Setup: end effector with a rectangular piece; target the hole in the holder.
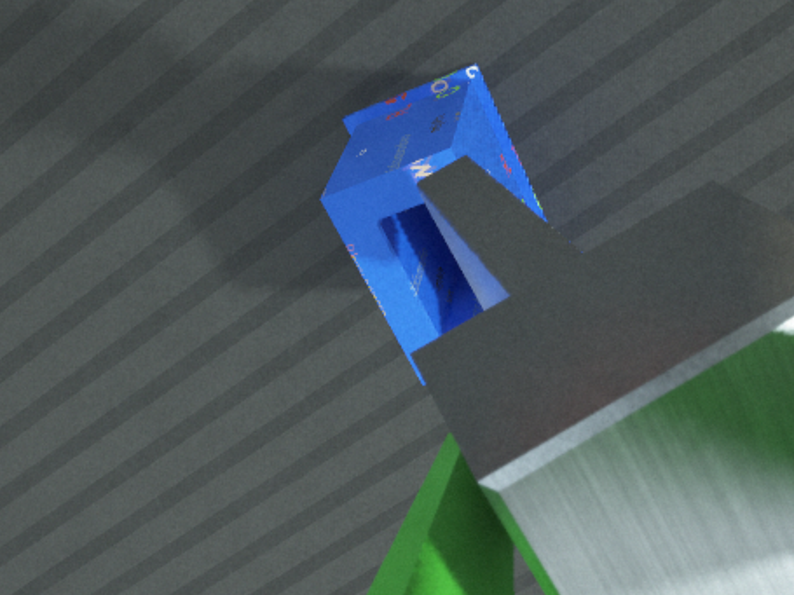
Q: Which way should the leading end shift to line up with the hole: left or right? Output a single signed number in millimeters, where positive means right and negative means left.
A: -5.2

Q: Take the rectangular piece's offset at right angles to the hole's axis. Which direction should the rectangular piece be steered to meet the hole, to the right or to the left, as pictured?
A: It should be steered to the left.

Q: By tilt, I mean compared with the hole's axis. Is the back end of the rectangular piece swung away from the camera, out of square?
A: No

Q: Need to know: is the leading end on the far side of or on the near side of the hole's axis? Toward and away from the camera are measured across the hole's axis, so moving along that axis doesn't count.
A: near side

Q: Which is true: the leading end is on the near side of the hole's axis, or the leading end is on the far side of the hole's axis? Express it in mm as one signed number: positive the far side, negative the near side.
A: -15.2

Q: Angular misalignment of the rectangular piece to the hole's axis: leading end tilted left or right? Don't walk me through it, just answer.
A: left

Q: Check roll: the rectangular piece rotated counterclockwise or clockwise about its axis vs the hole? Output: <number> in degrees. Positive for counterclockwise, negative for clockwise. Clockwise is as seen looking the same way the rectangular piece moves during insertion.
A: 2

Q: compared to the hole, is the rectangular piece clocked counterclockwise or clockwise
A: counterclockwise
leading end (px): (477, 236)
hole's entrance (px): (436, 273)
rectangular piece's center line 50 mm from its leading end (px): (572, 339)
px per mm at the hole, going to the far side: 5.3
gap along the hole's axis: 14.7 mm
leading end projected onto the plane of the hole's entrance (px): (485, 199)
